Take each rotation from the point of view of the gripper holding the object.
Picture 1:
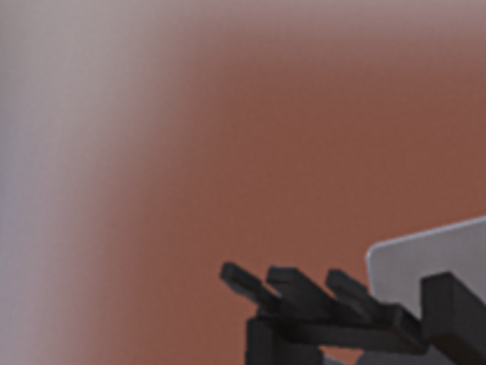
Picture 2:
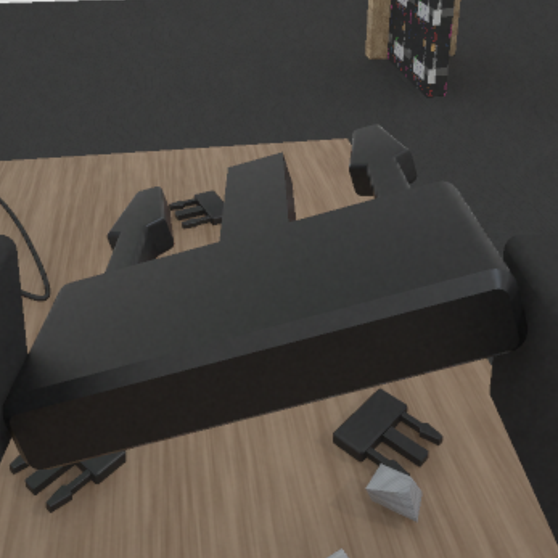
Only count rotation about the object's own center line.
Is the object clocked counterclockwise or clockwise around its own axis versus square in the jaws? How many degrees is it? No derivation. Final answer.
counterclockwise, 17°
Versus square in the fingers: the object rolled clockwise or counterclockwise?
counterclockwise
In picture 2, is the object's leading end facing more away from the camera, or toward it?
away
